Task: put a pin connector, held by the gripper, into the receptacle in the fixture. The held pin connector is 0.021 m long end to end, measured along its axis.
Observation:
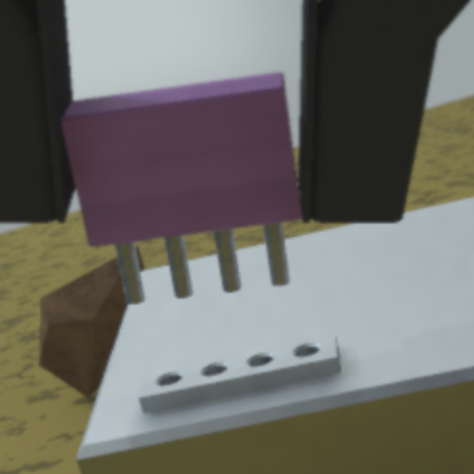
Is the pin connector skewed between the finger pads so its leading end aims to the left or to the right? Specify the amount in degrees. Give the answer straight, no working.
Right, 8 degrees
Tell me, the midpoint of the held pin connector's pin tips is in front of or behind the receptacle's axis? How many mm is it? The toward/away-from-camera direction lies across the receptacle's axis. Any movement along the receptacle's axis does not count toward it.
In front, 0.3 mm
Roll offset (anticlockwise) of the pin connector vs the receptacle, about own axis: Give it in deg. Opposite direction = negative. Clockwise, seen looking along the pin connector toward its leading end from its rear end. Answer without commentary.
2
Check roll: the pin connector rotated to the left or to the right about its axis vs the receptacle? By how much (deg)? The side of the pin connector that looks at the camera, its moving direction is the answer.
Right, 2 degrees
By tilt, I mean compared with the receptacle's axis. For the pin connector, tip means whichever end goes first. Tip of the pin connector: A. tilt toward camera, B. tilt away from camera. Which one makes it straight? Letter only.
A
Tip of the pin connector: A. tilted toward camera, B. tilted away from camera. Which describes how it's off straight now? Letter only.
B
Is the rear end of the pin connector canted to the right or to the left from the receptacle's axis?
Right
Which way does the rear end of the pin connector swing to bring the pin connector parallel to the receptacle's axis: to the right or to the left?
Left
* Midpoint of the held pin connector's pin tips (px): (208, 291)
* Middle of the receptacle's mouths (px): (237, 364)
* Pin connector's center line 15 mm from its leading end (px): (184, 155)
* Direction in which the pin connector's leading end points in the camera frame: [0.14, 0.89, 0.44]
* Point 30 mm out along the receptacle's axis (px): (161, 95)
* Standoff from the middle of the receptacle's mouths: 9.1 mm
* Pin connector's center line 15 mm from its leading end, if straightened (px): (169, 155)
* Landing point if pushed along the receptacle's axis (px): (229, 367)
